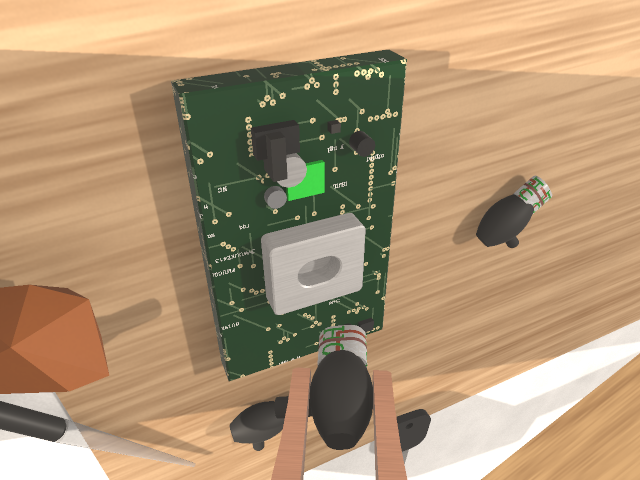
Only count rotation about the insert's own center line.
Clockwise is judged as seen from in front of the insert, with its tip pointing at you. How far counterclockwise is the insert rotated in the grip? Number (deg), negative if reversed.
-9
